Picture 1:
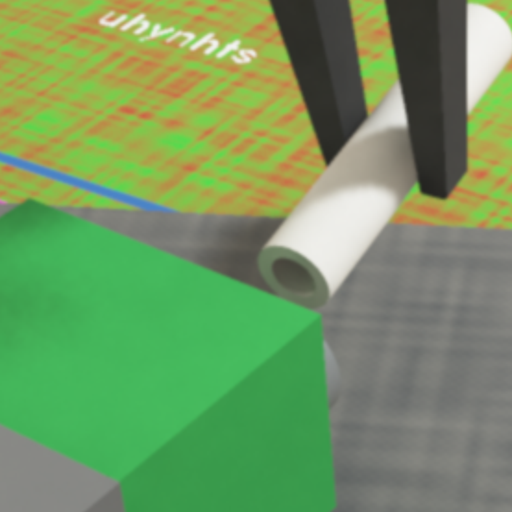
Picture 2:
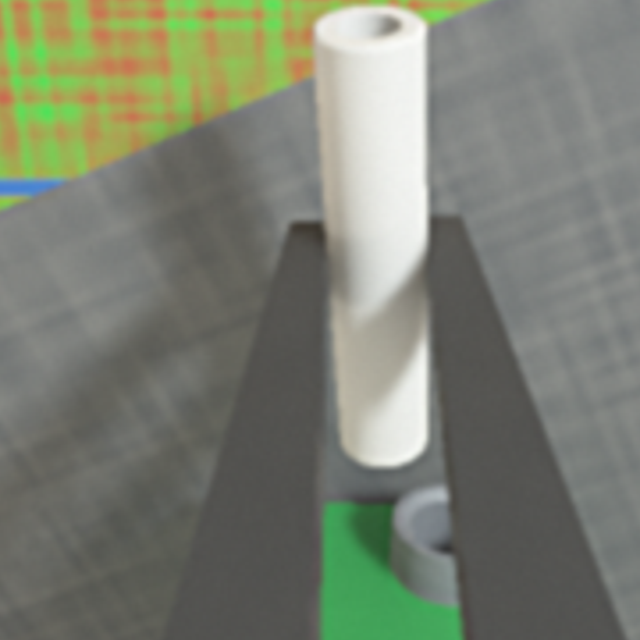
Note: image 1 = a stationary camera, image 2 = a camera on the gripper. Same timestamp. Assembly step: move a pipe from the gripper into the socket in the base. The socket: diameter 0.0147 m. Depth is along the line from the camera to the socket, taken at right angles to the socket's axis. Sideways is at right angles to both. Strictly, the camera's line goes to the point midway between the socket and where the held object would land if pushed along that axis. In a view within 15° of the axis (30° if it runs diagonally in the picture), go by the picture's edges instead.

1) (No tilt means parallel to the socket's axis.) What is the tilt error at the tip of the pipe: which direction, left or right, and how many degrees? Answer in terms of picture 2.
Right, 5°
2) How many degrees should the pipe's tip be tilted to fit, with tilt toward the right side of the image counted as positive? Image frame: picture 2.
-5°
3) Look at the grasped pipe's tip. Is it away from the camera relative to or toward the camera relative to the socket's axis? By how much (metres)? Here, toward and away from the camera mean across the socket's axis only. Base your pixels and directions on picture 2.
toward, 0.0025 m
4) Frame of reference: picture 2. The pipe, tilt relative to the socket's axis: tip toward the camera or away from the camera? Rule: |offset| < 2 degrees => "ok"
away
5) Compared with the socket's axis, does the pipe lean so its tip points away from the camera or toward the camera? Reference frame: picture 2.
away
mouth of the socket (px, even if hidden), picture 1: [291, 360]
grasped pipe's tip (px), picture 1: [293, 277]
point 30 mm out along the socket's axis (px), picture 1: [398, 270]
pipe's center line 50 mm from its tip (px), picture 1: [430, 101]
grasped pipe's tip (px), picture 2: [383, 434]
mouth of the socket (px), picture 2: [451, 521]
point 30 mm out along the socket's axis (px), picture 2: [470, 372]
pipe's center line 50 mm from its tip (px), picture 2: [373, 172]
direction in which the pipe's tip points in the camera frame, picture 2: [0.04, 0.83, 0.56]
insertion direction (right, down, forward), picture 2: [-0.06, 0.91, 0.40]
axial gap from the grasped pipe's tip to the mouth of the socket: 0.0178 m
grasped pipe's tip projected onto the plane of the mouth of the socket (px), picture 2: [376, 520]
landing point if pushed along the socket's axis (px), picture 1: [227, 329]
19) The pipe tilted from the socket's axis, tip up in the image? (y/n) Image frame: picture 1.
no
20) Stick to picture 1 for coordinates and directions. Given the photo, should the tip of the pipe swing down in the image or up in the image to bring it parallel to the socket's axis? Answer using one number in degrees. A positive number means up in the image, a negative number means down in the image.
+11
